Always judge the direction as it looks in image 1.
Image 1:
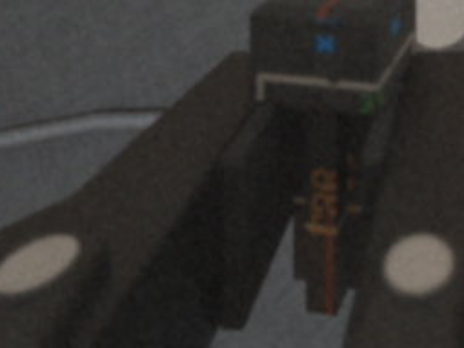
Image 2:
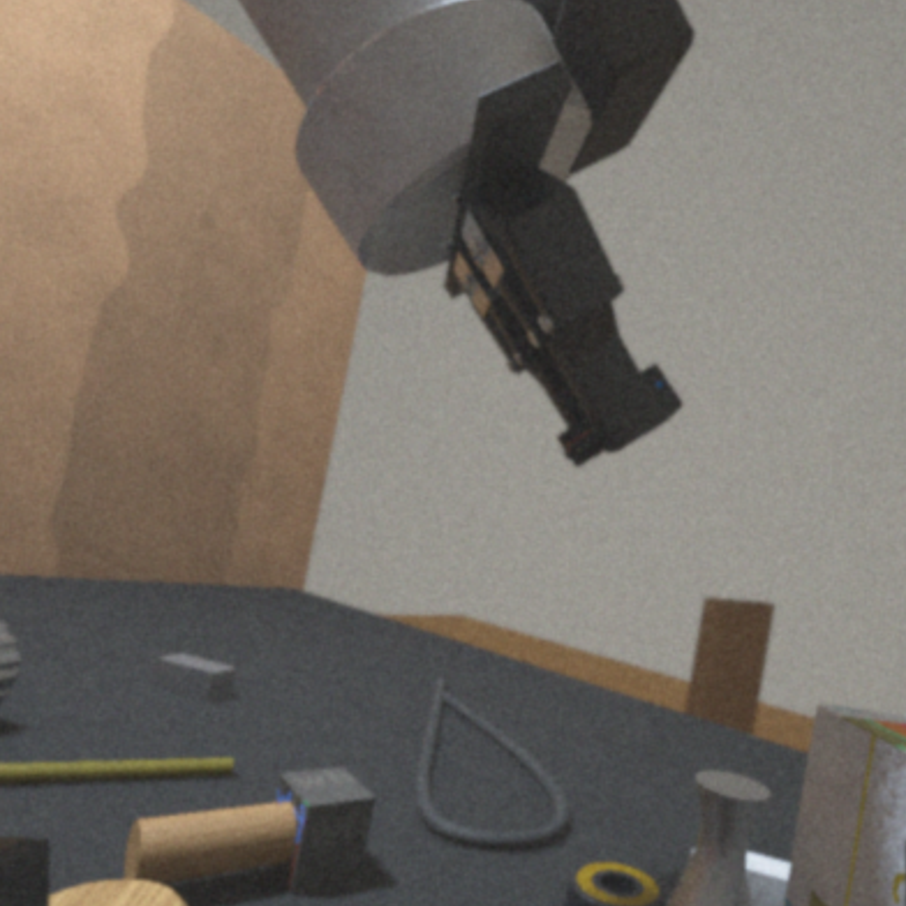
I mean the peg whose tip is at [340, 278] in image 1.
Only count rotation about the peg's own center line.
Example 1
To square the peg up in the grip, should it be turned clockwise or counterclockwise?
counterclockwise
